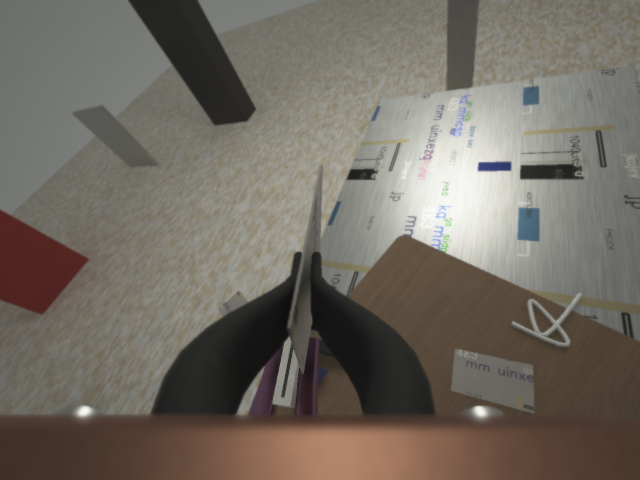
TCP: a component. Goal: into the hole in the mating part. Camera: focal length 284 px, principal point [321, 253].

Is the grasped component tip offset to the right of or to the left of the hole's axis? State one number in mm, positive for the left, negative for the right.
-9

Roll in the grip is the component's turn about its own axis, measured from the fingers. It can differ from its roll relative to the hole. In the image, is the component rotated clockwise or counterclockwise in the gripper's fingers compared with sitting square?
clockwise

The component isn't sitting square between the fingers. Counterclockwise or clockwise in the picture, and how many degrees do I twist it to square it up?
Counterclockwise, 8°

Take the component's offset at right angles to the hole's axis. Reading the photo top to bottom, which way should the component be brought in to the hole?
Toward the bottom

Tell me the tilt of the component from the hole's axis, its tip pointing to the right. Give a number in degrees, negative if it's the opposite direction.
0
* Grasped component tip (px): [311, 320]
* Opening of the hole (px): [293, 340]
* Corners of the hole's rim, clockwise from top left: [300, 293], [303, 293], [284, 396], [281, 395]
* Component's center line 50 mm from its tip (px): [309, 284]
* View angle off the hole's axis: 13°
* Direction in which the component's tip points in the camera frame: [-0.02, 0.49, 0.87]

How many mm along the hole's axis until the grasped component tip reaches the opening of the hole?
Can't tell exactly from nearly end-on: about 0 to 5 mm. A side view would help.
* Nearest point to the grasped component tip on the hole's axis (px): [292, 339]
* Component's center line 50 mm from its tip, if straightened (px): [310, 284]
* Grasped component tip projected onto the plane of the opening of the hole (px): [311, 322]
